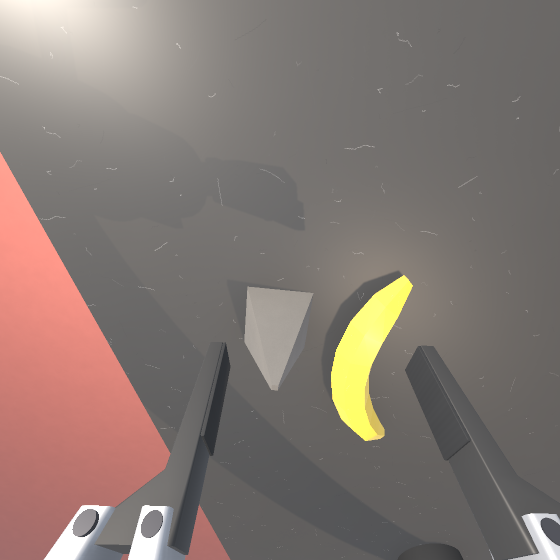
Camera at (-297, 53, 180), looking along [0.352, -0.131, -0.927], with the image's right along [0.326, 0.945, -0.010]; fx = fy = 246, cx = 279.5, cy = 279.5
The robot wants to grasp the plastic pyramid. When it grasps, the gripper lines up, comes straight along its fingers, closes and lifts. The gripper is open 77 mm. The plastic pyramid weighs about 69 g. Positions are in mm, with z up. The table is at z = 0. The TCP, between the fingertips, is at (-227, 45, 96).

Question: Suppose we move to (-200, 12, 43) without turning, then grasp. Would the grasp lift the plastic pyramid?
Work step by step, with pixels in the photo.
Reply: Open fingertips: (215, 347) and (328, 349)
Their height above the table: 43 mm
Way in: clear.
The fingers overlap it by 31 mm from their tips.
Width at the pads: 25 mm
Once gripped, the pads press on it about 20° from head-on.
Weight: about 69 g
Center of mass: (276, 332)
The pads can hold that.
Answer: Yes.

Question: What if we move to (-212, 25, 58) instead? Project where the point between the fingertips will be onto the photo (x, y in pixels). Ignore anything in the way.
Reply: (285, 342)

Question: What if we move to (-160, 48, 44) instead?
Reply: (338, 379)

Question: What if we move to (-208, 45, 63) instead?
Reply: (320, 343)

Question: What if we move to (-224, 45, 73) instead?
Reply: (315, 331)

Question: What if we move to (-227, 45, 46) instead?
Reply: (308, 302)

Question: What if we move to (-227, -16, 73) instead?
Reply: (205, 357)

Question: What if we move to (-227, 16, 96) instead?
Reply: (254, 374)

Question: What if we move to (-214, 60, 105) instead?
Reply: (366, 385)
